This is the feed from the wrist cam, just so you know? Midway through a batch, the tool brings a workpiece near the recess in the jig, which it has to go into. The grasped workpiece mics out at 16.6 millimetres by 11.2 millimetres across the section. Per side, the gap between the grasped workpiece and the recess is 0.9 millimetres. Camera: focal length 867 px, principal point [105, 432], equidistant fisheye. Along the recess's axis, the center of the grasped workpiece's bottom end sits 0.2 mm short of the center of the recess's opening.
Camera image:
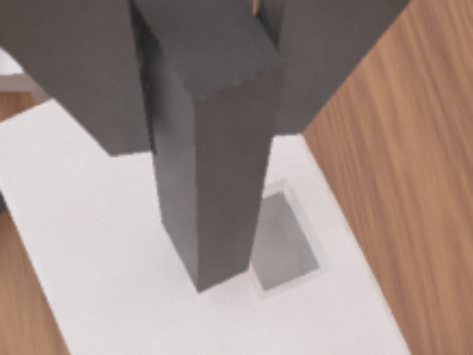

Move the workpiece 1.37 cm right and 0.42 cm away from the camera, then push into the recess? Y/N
No. Roll the workpiece 2.3° clockwise, as seen from its back end. Then make that move, and slide it straight in.
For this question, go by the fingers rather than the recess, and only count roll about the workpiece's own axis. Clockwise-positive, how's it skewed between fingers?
-18.8°
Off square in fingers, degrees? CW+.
-18.8°
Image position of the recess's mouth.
[274, 237]
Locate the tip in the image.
[204, 246]
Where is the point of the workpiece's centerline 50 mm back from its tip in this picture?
[205, 149]
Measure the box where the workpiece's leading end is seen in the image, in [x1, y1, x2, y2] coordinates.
[161, 200, 248, 294]
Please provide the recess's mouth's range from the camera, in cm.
17.8 cm
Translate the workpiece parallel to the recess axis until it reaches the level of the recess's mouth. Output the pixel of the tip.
[204, 247]
